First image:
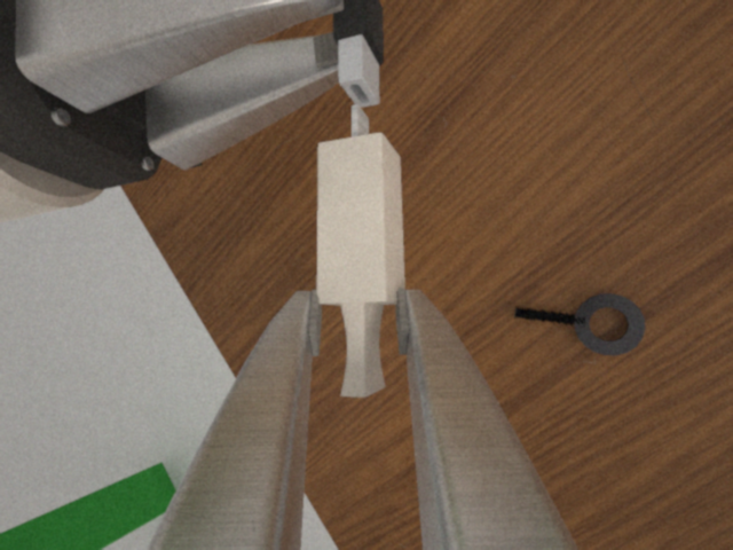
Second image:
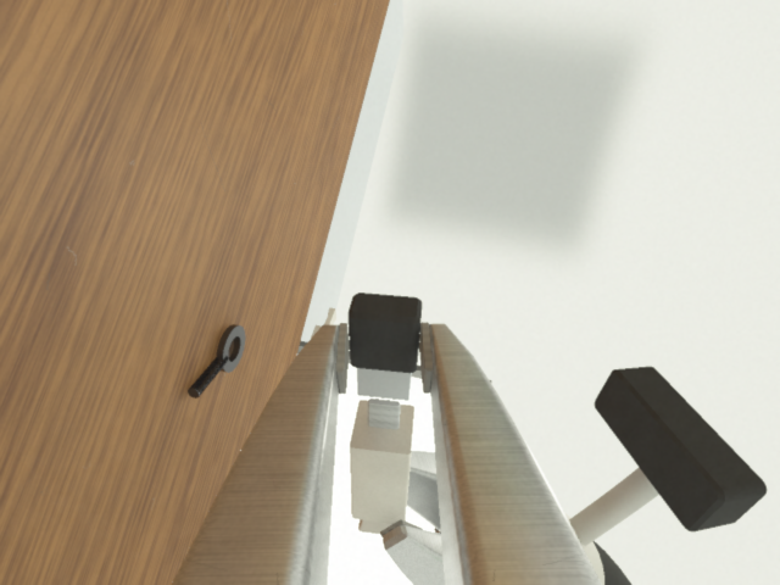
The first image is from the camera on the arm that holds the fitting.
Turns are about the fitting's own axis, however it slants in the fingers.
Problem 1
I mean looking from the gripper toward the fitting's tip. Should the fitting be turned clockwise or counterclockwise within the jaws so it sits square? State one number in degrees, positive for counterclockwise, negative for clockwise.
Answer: -21
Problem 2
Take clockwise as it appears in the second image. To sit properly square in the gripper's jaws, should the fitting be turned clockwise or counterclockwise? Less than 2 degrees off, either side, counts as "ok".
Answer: counterclockwise
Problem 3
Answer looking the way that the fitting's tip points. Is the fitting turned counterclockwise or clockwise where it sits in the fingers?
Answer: counterclockwise
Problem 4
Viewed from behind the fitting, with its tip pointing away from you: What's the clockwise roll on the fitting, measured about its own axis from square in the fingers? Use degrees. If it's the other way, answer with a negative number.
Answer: -21
